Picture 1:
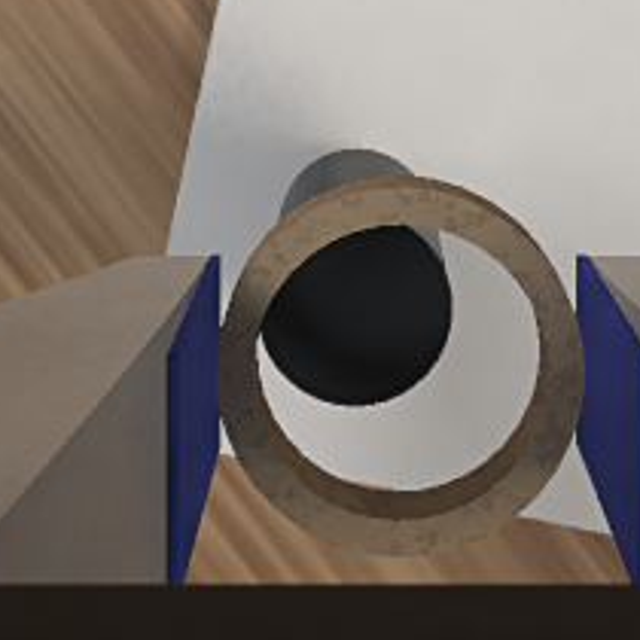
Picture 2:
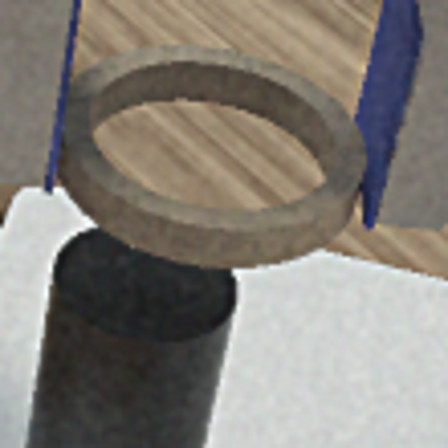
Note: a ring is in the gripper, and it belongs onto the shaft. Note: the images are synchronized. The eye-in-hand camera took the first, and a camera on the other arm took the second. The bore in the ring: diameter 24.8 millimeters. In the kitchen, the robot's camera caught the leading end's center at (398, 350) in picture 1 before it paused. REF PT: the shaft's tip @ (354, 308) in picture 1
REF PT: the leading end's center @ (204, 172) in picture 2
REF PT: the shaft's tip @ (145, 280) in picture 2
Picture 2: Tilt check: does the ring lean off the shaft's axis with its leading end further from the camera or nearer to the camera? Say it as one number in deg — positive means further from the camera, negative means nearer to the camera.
0

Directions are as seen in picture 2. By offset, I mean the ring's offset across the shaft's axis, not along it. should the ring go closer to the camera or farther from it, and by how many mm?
closer to the camera, 2 mm

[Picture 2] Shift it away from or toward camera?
Toward
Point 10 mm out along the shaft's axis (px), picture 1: (353, 345)
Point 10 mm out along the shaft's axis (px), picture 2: (160, 204)
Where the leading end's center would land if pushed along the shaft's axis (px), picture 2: (183, 278)
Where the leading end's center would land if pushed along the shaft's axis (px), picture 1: (394, 298)
